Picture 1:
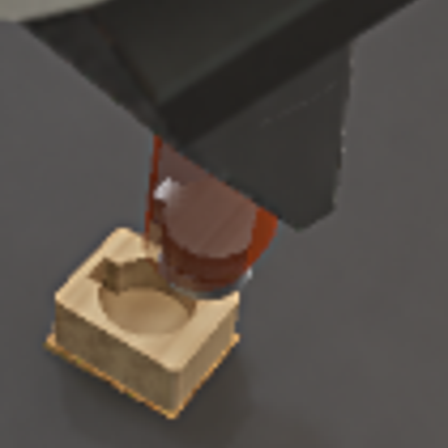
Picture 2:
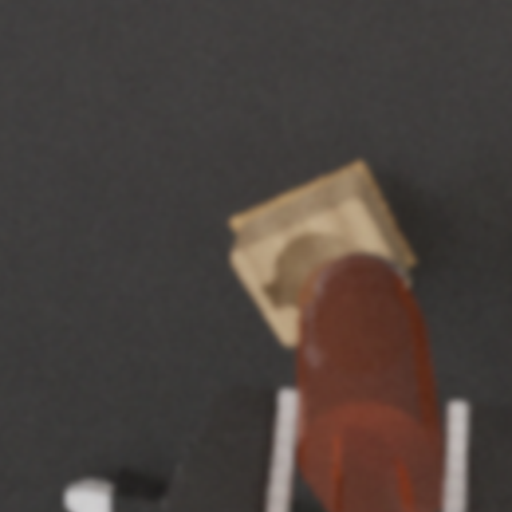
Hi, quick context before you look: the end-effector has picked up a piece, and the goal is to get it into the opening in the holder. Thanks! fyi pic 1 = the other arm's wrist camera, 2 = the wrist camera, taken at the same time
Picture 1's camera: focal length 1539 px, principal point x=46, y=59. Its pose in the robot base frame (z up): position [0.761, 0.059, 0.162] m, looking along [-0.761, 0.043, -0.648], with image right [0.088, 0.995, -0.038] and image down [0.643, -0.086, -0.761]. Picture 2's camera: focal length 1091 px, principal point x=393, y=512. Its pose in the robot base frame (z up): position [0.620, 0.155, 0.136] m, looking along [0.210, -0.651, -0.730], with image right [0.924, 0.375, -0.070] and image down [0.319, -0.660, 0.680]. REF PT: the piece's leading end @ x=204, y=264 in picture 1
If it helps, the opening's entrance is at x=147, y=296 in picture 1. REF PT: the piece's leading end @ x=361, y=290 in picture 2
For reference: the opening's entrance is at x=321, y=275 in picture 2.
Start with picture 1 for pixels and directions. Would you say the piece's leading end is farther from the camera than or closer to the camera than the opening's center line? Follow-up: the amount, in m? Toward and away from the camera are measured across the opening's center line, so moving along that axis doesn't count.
0.0023 m closer

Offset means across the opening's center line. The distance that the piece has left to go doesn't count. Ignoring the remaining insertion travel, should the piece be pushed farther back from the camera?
Yes.

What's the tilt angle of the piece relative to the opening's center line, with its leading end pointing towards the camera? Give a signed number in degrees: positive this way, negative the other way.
-4
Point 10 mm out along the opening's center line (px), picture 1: x=153, y=246
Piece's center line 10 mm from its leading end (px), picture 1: x=212, y=215
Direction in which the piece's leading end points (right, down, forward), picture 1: [-0.02, 0.68, 0.73]
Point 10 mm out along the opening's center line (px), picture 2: x=316, y=315
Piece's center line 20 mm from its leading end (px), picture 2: x=368, y=387
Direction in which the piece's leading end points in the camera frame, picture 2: [-0.06, -0.68, 0.73]
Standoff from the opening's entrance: 0.0106 m
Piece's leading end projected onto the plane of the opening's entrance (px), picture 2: x=363, y=249
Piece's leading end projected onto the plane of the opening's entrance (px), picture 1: x=197, y=317

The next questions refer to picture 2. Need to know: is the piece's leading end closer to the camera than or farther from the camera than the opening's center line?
Closer

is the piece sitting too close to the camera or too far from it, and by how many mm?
too close to the camera, 4.5 mm

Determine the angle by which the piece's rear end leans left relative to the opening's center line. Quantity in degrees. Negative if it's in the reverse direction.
-4

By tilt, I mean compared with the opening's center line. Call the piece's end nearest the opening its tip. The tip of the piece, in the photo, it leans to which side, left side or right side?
left

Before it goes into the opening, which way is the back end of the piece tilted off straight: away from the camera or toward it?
The back end is tilted 2° away from the camera.
